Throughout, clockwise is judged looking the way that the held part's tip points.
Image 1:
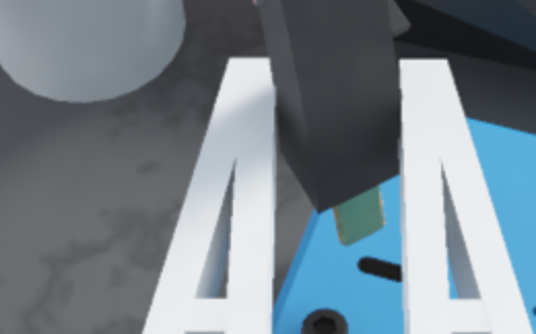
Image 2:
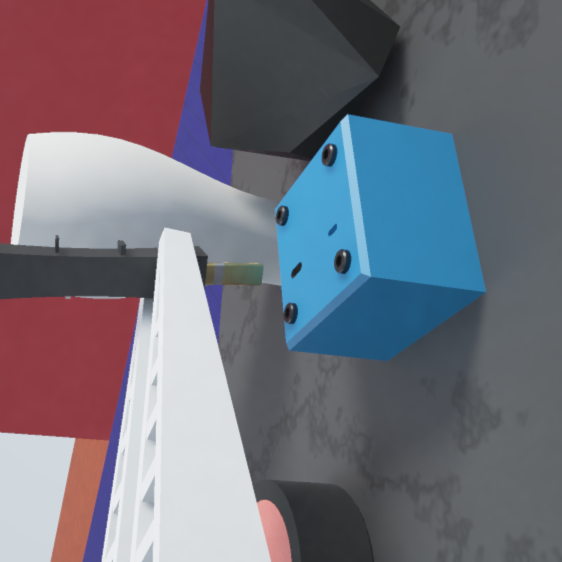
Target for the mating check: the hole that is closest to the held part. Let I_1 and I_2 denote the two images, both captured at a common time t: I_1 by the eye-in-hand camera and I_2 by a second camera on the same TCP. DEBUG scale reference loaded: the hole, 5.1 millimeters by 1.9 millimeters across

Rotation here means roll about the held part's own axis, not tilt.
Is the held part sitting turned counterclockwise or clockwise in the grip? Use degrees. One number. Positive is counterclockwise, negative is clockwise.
27
